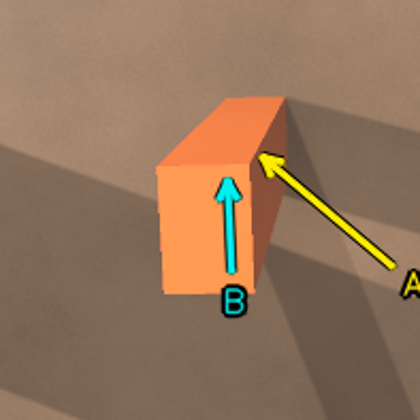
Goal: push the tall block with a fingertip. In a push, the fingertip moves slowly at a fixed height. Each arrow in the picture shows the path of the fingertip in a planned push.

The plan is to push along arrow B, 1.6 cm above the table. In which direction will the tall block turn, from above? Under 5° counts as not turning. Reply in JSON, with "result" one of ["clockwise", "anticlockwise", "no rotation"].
{"result": "clockwise"}
